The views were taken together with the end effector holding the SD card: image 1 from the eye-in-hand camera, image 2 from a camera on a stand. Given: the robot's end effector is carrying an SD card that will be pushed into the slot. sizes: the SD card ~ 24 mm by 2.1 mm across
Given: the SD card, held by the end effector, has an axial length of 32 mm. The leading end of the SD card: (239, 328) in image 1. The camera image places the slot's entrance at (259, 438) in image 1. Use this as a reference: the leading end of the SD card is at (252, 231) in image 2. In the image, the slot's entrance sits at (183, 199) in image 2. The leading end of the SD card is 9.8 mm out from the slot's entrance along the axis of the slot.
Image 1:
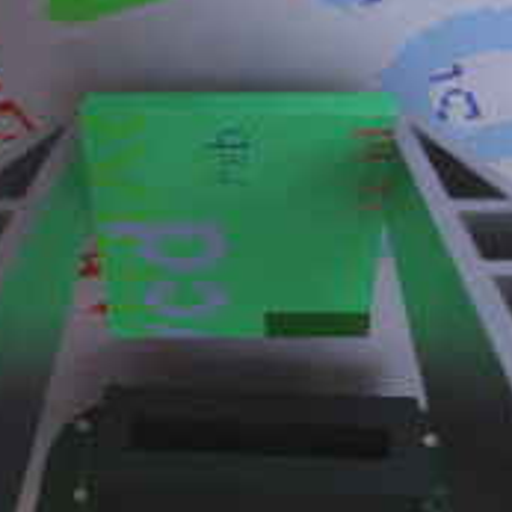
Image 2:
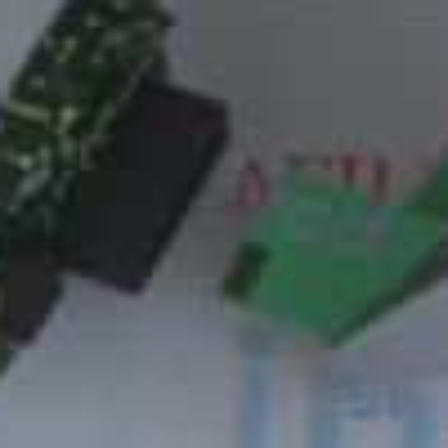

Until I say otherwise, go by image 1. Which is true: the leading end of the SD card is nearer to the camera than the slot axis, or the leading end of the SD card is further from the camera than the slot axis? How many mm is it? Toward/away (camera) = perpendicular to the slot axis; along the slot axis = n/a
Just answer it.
Further, 5.5 mm
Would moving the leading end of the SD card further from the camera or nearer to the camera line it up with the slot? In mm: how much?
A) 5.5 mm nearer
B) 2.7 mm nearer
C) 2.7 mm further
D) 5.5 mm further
A
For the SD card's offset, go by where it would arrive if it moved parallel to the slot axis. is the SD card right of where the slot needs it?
no
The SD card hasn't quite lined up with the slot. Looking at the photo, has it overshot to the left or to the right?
It has overshot to the left.
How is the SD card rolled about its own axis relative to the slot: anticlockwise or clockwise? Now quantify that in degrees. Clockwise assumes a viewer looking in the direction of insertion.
Anticlockwise, 2 degrees
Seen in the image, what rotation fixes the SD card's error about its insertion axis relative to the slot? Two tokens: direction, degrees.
clockwise 2
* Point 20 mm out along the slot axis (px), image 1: (261, 325)
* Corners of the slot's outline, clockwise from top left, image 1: (131, 416), (389, 427), (391, 460), (127, 449)
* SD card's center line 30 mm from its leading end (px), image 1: (237, 119)
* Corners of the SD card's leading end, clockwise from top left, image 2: (286, 165), (287, 173), (218, 299), (216, 291)
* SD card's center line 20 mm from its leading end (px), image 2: (376, 276)
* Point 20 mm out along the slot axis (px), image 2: (307, 243)
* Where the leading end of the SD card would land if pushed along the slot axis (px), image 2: (192, 210)
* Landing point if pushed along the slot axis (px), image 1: (239, 381)
